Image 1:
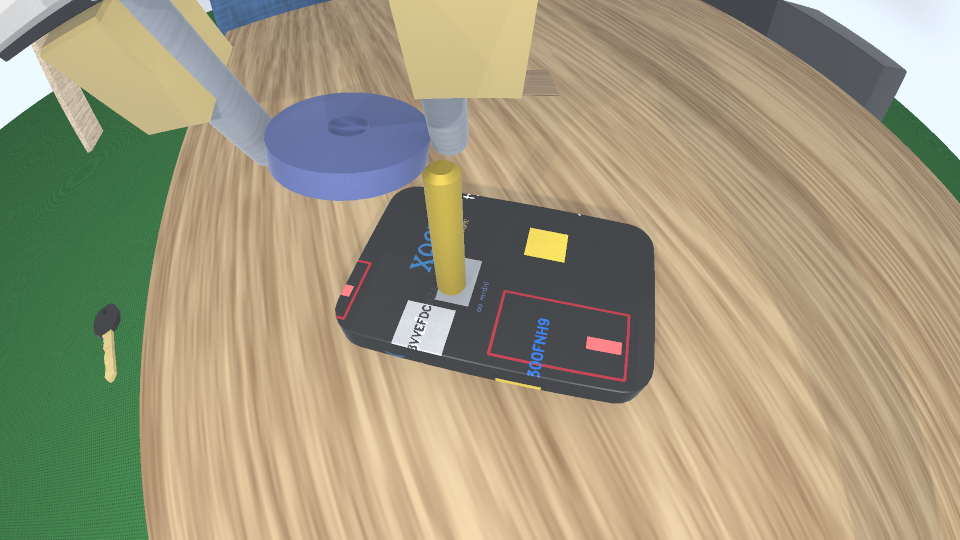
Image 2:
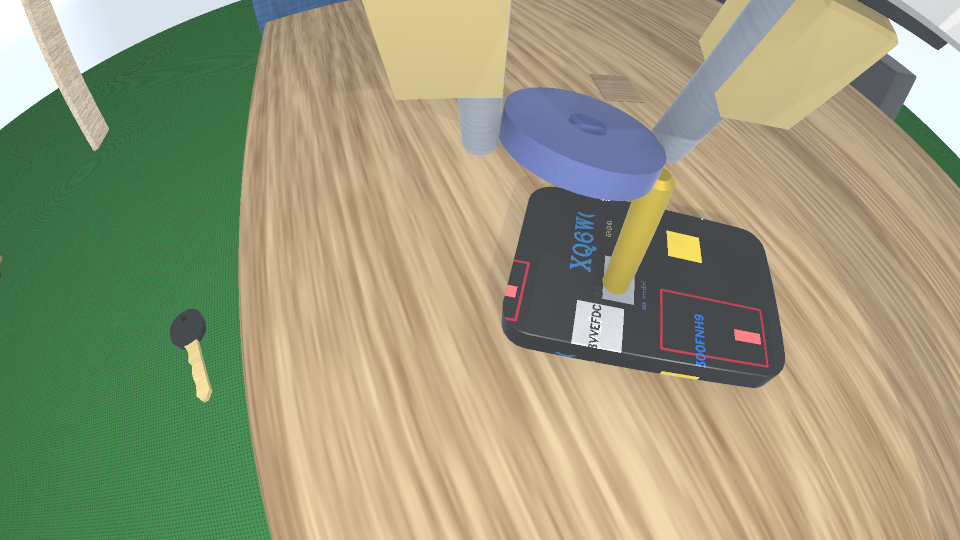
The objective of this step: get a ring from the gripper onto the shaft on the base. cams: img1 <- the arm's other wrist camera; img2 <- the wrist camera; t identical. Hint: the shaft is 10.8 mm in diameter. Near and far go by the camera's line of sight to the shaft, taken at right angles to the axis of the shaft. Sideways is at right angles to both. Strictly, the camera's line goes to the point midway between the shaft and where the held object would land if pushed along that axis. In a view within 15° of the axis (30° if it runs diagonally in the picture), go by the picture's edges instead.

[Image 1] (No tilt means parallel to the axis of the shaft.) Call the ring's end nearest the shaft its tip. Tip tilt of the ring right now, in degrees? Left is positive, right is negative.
+12°

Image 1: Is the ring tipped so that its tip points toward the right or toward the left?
Its tip points toward the left.

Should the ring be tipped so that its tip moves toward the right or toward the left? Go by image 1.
Its tip should move toward the right.

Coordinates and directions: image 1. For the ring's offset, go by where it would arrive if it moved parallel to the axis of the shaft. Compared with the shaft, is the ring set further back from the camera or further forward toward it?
Further back

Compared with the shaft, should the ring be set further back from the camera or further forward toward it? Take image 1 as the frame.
Further forward

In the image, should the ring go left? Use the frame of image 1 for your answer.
No

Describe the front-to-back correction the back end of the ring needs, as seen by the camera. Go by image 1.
Leaning toward the camera

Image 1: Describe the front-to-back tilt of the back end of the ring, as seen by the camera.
Leaning away from the camera

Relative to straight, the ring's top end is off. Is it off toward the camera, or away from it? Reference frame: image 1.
away
